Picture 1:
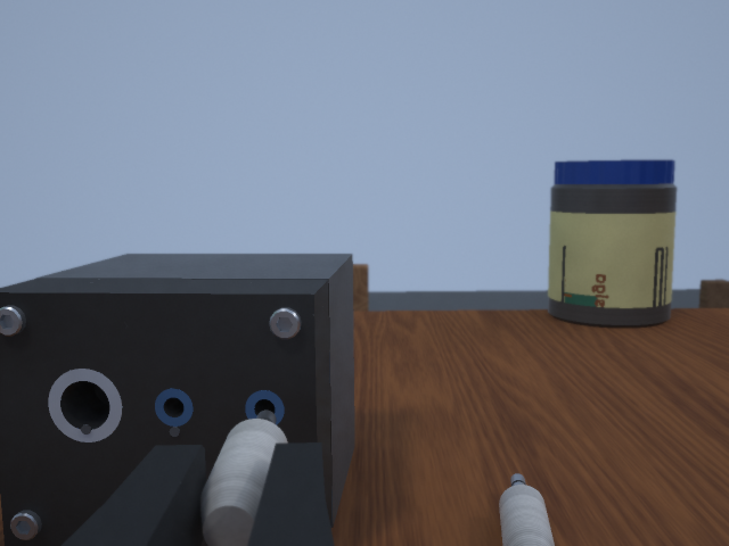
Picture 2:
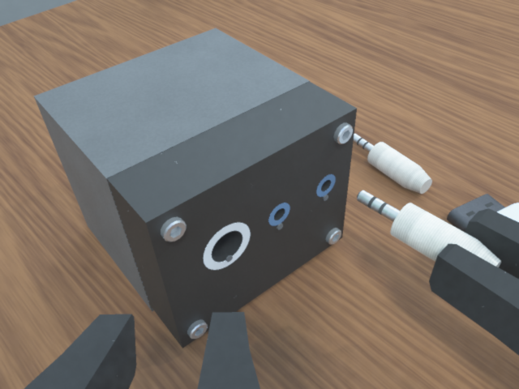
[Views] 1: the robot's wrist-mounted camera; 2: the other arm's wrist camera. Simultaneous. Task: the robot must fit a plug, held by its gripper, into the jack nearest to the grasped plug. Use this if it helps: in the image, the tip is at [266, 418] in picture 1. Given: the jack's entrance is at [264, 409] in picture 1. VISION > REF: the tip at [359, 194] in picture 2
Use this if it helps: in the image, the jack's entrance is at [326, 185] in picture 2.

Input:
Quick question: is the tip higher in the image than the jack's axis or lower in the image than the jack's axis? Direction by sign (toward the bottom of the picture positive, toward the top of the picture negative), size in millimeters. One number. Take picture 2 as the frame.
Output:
-3.4
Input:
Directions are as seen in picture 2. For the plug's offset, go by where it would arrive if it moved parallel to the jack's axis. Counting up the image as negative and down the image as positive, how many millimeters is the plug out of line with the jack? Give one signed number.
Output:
-3.4 mm
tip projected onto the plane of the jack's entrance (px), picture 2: [333, 176]
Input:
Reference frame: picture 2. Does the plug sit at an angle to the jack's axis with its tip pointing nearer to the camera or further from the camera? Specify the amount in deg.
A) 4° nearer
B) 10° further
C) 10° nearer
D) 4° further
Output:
A
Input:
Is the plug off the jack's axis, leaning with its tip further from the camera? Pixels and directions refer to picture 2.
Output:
no
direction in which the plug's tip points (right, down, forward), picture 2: [-0.71, -0.47, 0.53]
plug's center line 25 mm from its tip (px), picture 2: [438, 240]
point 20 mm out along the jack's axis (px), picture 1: [237, 448]
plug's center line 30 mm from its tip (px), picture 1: [241, 494]
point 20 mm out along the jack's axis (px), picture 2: [377, 222]
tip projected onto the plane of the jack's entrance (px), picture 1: [278, 400]
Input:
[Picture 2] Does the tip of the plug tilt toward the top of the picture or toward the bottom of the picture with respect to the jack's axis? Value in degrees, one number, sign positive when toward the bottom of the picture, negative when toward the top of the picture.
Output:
5
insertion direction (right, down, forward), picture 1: [0.09, -0.14, 0.99]
